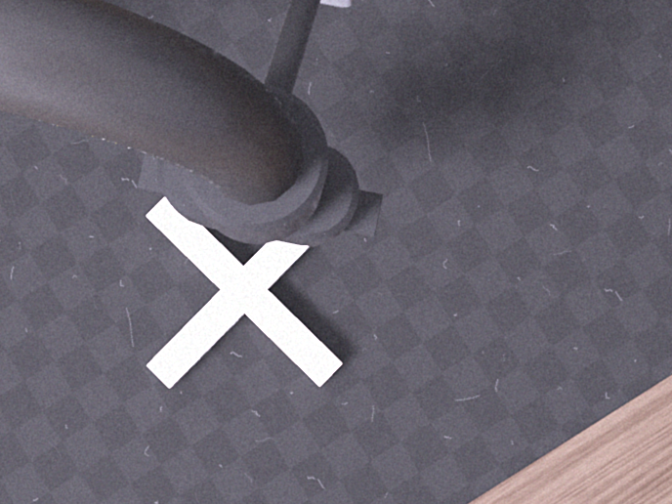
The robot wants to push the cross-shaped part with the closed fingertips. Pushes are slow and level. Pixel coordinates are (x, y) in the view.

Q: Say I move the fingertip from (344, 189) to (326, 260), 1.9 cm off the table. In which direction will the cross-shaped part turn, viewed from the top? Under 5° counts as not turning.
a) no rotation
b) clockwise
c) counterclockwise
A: b
